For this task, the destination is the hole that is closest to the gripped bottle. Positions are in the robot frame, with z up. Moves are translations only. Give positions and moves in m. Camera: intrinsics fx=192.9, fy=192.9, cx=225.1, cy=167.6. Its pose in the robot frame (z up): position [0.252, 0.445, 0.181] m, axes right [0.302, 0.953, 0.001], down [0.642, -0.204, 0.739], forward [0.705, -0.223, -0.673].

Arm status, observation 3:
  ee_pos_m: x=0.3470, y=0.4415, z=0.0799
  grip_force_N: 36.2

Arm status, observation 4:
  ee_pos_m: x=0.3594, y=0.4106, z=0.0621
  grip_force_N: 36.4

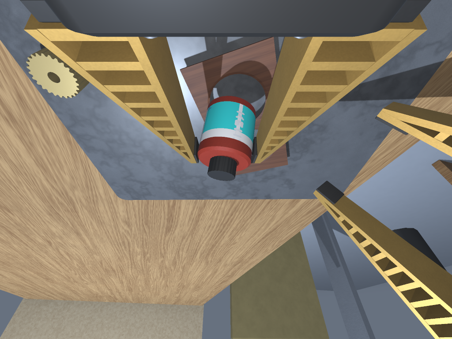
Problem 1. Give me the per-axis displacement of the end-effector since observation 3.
x=0.0124, y=-0.0309, z=-0.0178
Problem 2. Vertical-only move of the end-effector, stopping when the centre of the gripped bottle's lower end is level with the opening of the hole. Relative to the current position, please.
x=0.0000, y=0.0000, z=-0.0163
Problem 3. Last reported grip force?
36.4 N
